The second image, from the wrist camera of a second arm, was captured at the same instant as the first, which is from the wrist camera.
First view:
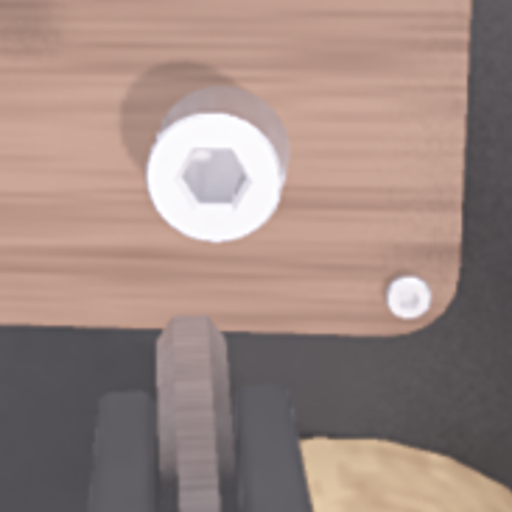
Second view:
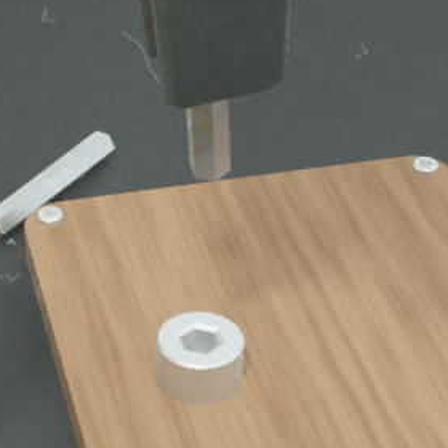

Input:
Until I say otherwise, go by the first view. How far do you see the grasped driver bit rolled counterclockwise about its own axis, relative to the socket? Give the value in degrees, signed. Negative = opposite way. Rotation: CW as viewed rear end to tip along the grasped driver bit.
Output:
0

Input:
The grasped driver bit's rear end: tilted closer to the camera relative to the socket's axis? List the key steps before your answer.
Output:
Tip at [190, 338]
20 mm back along its center line: [197, 472]
If it were straight, that would be at [157, 448]
The difference has a component of 13.4 px farther from the camera
At about 10.22 px/mm, that's 13.4 / 10.22 = 1.3 mm
Its rear end leans asin(1.3 / 20) = 4° that way, so its tip points closer to the camera
Answer: no

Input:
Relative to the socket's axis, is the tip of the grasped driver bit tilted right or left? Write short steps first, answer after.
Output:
Tip at [190, 338]
20 mm back along its center line: [197, 472]
If it were straight, that would be at [157, 448]
The difference has a component of 46.4 px right
At about 12.07 px/mm, that's 46.4 / 12.07 = 3.8 mm
Its rear end leans asin(3.8 / 20) = 11° that way, so its tip points left
Answer: left
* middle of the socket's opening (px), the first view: [213, 180]
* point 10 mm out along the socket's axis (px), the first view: [200, 218]
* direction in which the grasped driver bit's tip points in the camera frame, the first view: [-0.02, -0.64, 0.77]
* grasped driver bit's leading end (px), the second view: [210, 169]
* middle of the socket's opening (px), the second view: [200, 338]
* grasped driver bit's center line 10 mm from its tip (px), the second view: [207, 121]
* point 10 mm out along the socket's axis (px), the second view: [202, 291]
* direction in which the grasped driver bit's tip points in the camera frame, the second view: [0.17, 0.63, 0.76]
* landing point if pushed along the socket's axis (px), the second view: [201, 348]
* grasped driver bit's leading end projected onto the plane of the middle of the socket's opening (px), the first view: [237, 184]
